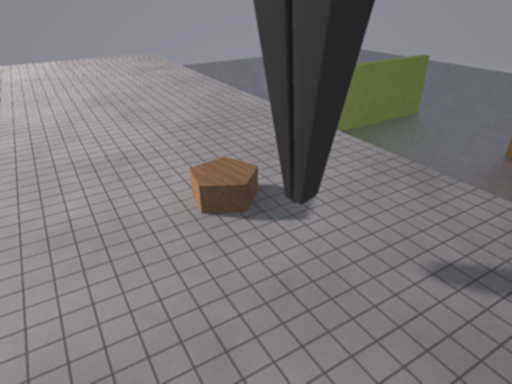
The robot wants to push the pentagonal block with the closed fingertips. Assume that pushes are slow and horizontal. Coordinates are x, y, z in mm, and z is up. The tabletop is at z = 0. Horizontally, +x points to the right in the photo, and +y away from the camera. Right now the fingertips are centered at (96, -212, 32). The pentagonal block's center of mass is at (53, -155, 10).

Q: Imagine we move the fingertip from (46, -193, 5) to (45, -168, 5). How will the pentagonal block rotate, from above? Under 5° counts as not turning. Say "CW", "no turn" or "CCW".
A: CW
